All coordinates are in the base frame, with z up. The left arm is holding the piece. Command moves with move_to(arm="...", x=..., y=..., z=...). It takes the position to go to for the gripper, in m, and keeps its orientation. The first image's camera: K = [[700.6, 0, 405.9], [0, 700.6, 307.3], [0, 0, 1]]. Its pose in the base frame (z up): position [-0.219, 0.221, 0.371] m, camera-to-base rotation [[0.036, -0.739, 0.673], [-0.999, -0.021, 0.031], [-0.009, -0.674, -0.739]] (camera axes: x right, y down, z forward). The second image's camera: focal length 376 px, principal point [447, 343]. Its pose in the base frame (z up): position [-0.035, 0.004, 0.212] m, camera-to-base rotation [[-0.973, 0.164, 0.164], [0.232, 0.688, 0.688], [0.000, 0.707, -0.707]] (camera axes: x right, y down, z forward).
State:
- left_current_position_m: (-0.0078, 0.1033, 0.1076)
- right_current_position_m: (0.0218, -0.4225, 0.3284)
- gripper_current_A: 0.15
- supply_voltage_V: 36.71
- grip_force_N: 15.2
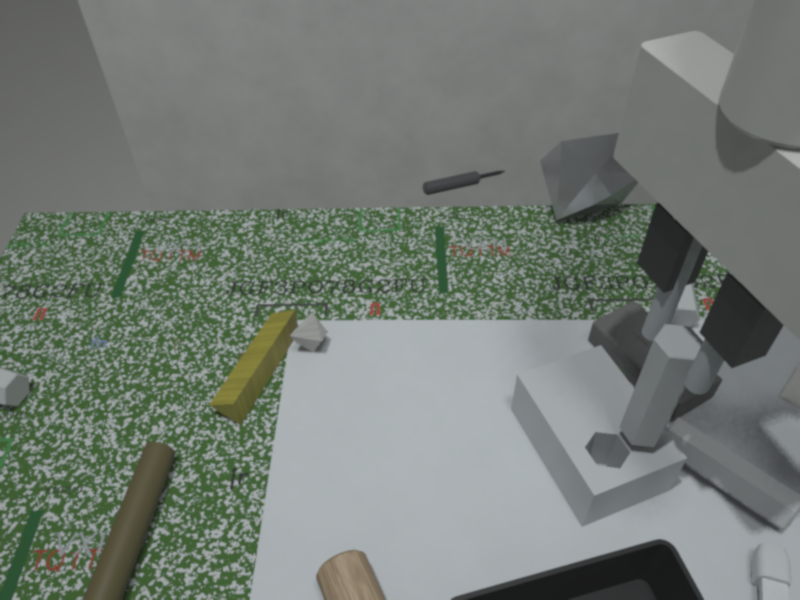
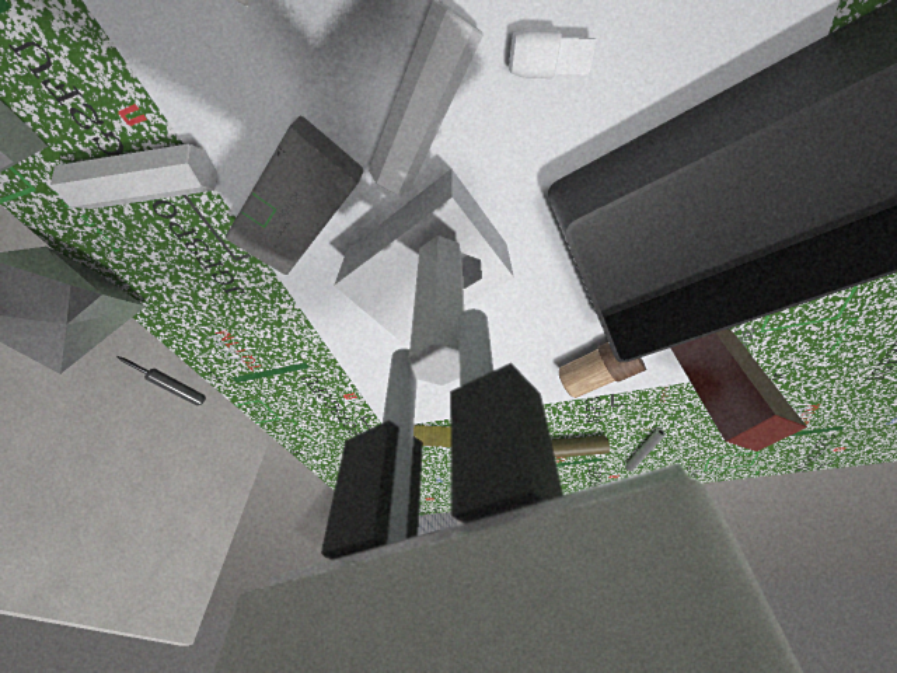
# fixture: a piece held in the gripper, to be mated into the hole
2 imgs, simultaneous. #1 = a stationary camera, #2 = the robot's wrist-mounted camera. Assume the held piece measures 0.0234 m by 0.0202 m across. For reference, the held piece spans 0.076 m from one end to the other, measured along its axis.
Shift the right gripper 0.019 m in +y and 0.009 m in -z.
move_to(arm="right", x=0.0218, y=-0.4035, z=0.3194)
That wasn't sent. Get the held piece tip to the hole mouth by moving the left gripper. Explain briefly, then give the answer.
Now at (-0.0078, 0.1033, 0.1076)
Move by (-0.0077, 0.0175, -0.0081)
x: -0.0078 - 0.0077 = -0.0155
y: 0.1033 + 0.0175 = 0.1208
z: 0.1076 - 0.0081 = 0.0995
So: move_to(arm="left", x=-0.0155, y=0.1208, z=0.0995)
